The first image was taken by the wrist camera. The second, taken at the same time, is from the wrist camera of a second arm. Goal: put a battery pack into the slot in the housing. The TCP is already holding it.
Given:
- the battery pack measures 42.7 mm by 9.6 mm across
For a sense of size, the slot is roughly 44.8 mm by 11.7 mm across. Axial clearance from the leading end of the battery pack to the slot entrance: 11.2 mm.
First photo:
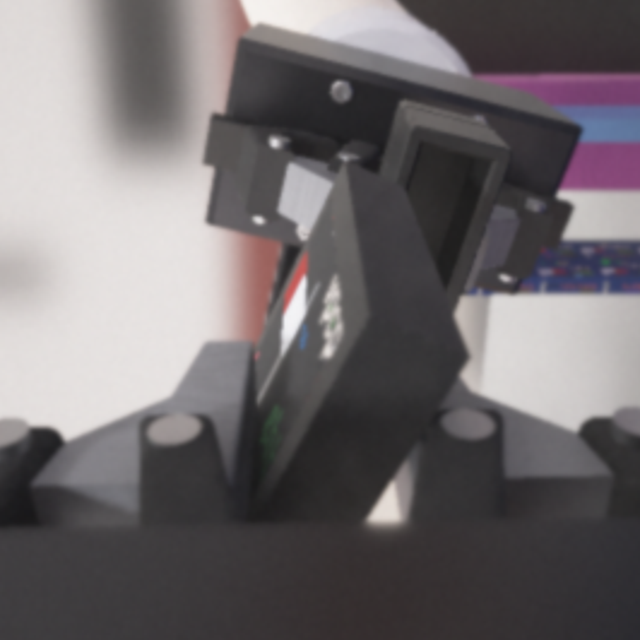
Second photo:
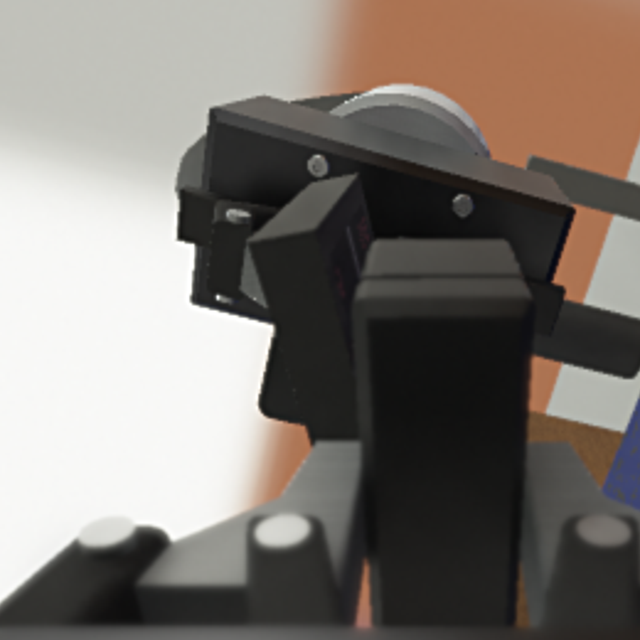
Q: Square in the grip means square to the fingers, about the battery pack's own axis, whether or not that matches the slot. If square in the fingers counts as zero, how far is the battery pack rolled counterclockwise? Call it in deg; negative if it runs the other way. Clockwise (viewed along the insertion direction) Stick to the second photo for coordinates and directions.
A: -26
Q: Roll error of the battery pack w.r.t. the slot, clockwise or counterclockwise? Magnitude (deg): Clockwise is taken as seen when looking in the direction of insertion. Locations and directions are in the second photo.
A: Clockwise, 11°
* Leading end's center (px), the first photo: [313, 294]
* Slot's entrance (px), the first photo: [416, 279]
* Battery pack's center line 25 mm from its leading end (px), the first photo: [313, 376]
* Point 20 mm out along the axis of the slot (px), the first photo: [429, 332]
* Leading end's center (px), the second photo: [322, 378]
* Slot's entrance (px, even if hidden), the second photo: [440, 424]
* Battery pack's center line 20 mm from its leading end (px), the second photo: [341, 333]
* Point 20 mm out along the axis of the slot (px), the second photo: [438, 368]
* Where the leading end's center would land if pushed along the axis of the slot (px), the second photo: [312, 411]
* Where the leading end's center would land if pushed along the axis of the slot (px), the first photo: [315, 268]
